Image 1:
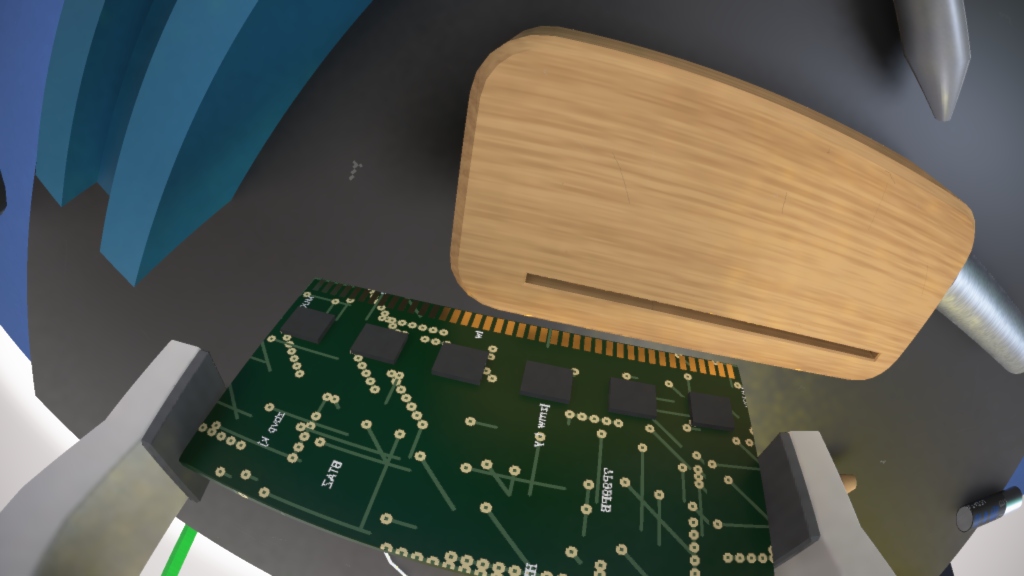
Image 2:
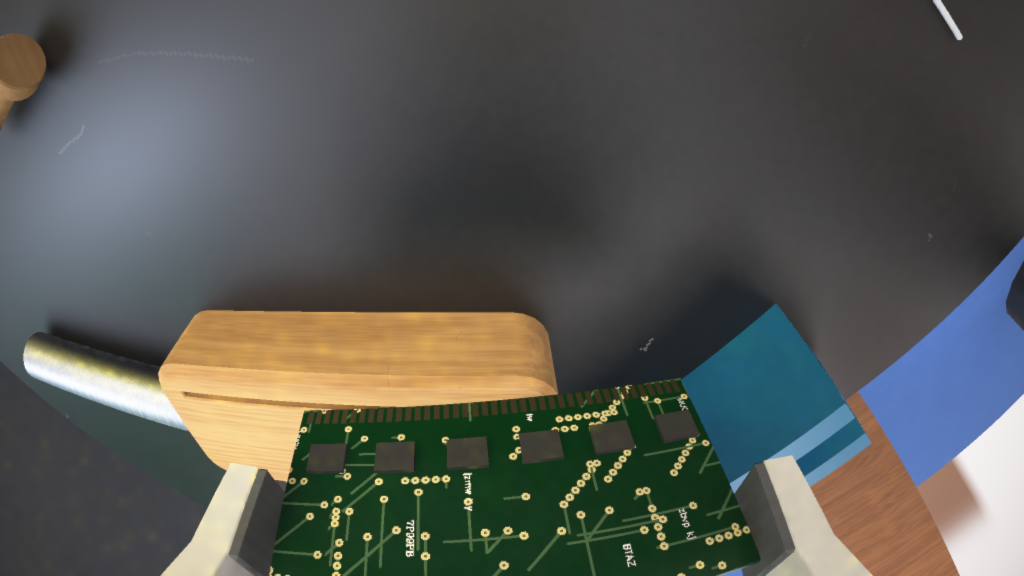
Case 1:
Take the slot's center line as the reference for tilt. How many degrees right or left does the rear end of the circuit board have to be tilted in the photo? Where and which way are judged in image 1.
3° right.
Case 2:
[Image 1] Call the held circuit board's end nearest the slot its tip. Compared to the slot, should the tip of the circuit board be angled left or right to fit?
Left.
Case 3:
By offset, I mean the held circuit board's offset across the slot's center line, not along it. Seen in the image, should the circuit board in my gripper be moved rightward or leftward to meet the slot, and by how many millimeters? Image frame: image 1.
Rightward, 40 mm
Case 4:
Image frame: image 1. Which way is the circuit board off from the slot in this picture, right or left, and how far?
Left, 40 mm
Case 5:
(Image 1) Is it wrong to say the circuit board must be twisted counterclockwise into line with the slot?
Yes
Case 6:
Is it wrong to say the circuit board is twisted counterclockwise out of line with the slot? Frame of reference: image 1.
No
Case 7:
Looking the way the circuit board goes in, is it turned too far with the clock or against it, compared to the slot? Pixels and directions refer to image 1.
Against it
